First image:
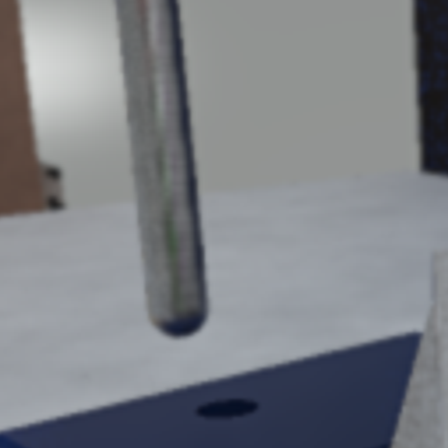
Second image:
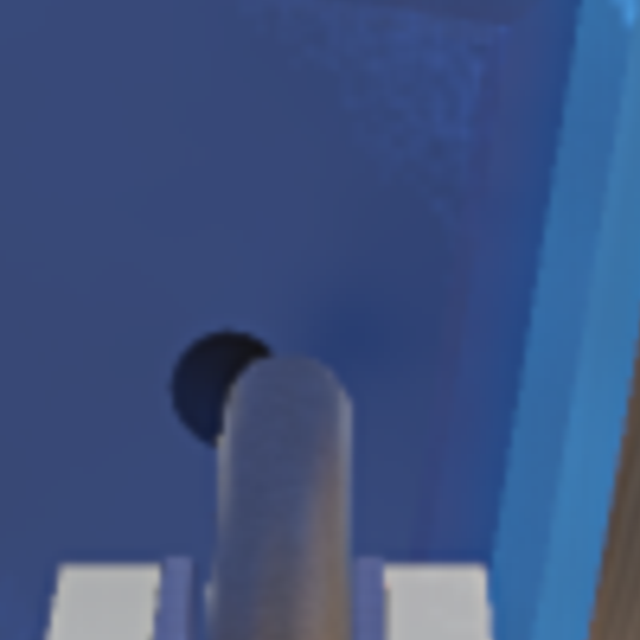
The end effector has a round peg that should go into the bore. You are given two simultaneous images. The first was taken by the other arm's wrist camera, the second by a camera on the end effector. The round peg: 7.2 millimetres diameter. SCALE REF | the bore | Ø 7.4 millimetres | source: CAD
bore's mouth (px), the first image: (227, 408)
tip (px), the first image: (181, 338)
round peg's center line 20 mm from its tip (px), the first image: (164, 167)
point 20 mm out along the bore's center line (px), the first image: (212, 239)
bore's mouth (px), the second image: (230, 391)
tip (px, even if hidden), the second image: (288, 396)
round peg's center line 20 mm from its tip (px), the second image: (283, 524)
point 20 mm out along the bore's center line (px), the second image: (154, 469)
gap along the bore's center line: 0.0082 m
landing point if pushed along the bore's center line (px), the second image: (314, 366)
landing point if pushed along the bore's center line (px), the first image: (187, 404)
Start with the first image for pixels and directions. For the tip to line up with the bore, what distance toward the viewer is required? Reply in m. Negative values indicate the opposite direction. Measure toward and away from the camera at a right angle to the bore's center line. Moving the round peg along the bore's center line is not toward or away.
0.0031
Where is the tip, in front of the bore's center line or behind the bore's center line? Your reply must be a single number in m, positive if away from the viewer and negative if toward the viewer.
0.0031
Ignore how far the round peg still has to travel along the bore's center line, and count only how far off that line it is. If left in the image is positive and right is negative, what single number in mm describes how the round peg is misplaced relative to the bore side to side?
+4.5 mm
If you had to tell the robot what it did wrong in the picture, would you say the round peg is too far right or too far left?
I'd say it's too far left.
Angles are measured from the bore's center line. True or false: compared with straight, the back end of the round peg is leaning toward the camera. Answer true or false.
false
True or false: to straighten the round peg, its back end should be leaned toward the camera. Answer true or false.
true
